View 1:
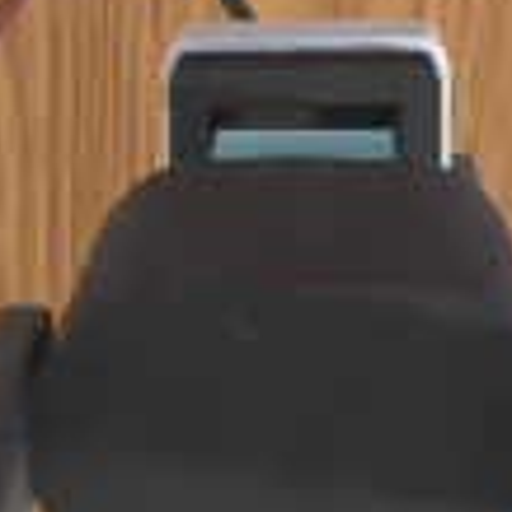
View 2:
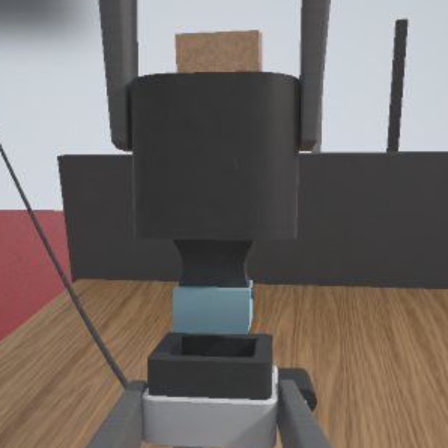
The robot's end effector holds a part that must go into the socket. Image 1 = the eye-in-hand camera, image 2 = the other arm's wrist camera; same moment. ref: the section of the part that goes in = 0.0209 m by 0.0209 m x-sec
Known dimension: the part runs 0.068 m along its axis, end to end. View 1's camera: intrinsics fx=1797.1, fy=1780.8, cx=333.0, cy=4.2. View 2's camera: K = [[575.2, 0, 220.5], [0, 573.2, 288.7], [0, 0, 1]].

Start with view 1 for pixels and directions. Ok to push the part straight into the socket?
Yes. It's lined up and straight, so slide it straight in.
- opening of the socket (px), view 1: [306, 197]
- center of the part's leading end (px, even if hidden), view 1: [305, 211]
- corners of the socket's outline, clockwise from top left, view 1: [209, 108], [399, 106], [400, 286], [213, 288]
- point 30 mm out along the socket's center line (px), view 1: [303, 275]
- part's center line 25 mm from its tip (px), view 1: [303, 278]
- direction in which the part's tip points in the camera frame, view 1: [-0.01, -0.18, 0.98]
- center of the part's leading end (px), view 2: [215, 325]
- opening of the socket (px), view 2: [214, 345]
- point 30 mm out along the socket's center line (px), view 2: [215, 243]
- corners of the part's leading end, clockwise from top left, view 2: [186, 318], [250, 319], [247, 334], [175, 332]
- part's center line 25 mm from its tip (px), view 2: [215, 240]
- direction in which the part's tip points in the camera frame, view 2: [0.00, 0.99, 0.15]
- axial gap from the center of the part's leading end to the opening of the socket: 5.9 mm
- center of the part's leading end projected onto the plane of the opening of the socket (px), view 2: [214, 345]
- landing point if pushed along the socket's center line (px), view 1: [306, 197]
